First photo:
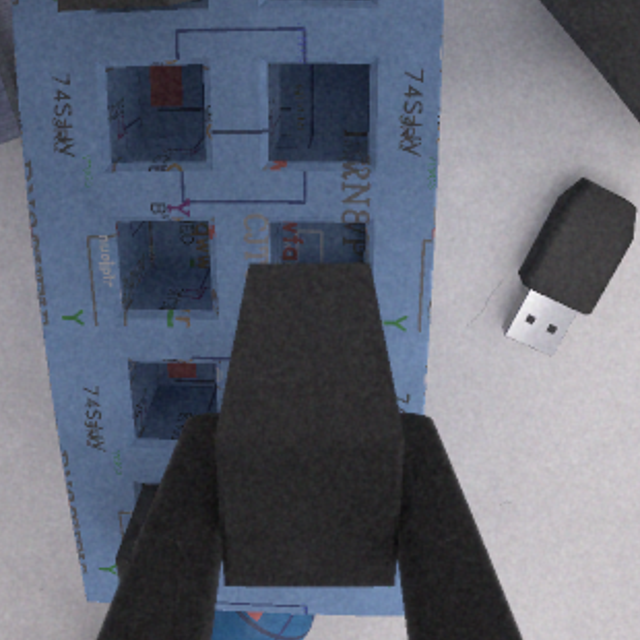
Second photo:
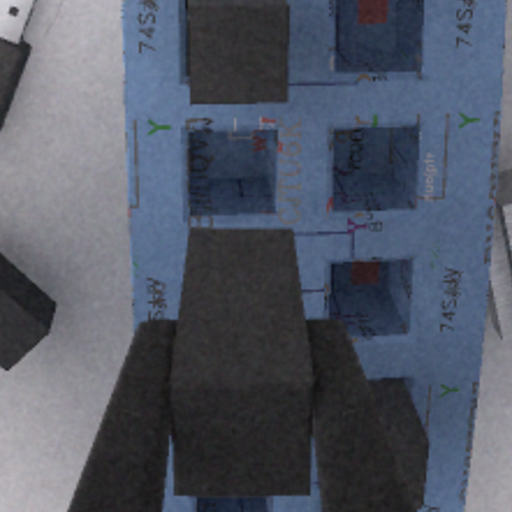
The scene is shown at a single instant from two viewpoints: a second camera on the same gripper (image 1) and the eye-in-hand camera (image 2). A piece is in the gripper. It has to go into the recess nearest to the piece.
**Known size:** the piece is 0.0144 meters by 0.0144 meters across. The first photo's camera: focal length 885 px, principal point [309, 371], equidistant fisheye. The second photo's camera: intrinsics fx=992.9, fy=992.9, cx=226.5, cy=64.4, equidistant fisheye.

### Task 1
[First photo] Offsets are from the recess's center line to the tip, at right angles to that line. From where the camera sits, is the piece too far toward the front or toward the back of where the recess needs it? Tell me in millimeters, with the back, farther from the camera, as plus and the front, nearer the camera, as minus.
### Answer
-4.9 mm
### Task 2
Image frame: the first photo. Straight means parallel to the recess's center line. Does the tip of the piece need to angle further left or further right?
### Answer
Further right
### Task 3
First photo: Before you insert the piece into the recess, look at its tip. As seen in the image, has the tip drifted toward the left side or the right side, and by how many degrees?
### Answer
The left side, 2.9 degrees
